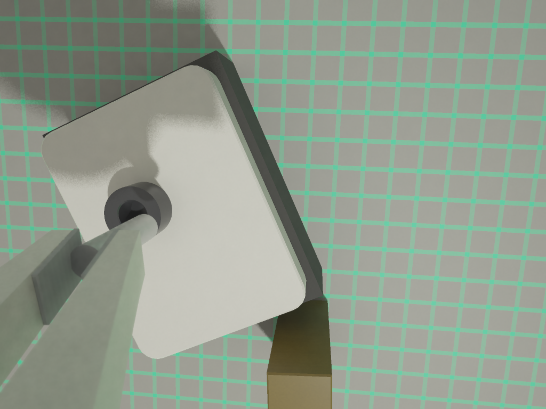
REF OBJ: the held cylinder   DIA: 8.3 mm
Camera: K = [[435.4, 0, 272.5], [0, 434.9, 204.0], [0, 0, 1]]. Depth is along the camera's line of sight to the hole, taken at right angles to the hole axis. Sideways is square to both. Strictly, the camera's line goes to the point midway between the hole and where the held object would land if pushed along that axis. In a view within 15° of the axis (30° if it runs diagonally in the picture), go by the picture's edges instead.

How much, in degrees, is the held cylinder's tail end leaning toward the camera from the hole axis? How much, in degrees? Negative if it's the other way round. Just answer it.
0.0

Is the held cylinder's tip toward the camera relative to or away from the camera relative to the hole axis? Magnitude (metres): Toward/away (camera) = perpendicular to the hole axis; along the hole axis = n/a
Toward, 0.0113 m

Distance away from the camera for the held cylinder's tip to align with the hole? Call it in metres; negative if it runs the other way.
0.0113

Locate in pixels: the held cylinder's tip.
(144, 227)

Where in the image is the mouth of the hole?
(132, 215)

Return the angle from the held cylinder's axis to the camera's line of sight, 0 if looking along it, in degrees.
25.7°

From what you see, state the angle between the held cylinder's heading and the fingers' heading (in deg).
14.1°

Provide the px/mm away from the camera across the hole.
2.6

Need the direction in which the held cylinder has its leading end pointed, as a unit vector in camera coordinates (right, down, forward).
[0.10, -0.18, 0.98]

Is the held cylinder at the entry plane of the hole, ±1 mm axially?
No

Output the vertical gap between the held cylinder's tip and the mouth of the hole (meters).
0.0195 m

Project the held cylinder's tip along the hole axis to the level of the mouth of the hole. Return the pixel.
(166, 214)

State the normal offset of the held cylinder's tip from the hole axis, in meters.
0.0125 m
